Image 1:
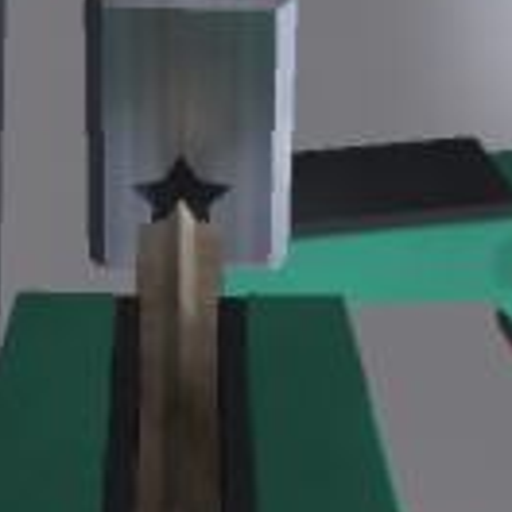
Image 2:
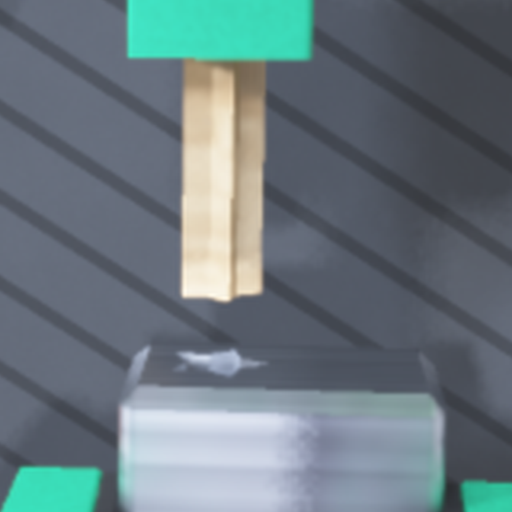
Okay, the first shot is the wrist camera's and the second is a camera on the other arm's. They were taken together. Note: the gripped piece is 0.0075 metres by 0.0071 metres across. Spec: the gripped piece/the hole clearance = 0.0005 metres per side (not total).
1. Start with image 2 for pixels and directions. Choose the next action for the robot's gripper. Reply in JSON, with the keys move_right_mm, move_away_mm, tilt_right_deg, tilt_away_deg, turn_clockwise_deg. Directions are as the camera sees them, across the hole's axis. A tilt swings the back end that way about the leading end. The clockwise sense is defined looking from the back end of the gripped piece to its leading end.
{"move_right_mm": 0.0, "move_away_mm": 0.0, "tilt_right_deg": 0, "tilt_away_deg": 0, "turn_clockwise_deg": 0}
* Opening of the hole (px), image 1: [180, 200]
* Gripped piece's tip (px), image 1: [180, 237]
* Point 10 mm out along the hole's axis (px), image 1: [180, 254]
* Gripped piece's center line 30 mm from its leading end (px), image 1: [179, 432]
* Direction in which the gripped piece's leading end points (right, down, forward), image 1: [0.03, -0.46, 0.89]
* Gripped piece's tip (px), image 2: [217, 291]
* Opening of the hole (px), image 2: [216, 362]
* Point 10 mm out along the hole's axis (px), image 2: [218, 258]
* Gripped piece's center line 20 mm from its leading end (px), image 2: [221, 75]
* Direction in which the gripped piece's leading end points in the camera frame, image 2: [-0.01, 0.96, 0.26]
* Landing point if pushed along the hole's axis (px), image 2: [216, 362]
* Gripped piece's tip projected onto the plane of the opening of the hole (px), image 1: [180, 200]
